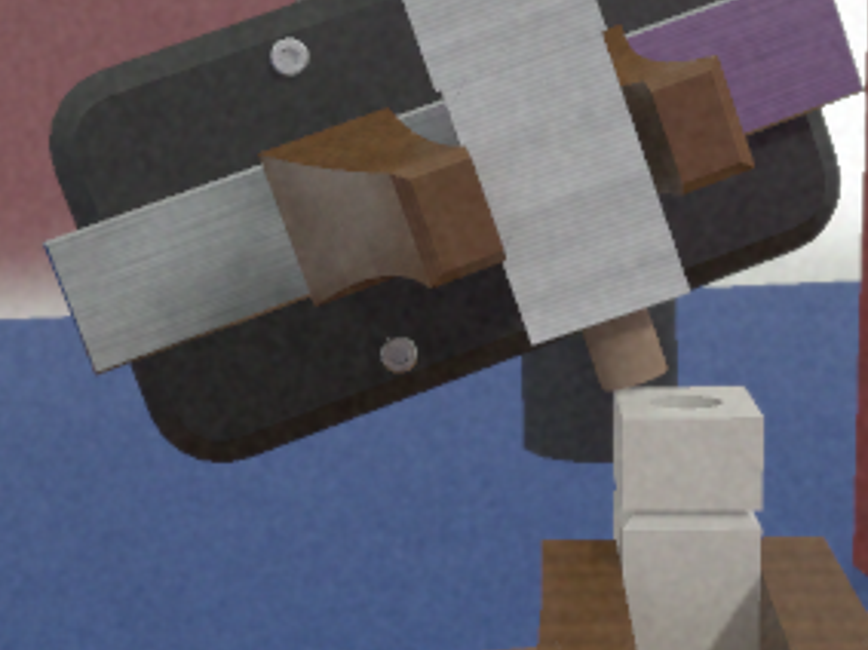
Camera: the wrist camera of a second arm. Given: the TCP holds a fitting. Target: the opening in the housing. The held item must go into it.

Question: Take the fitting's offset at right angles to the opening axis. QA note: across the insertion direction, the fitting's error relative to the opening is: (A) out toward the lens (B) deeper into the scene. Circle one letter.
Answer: B

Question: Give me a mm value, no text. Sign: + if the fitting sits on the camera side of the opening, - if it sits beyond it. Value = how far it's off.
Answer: -2.6

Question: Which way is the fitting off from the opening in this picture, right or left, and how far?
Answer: Left, 4.1 mm

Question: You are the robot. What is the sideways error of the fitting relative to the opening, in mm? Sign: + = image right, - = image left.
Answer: -4.1 mm

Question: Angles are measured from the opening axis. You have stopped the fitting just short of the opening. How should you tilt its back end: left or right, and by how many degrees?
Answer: Right, 19°
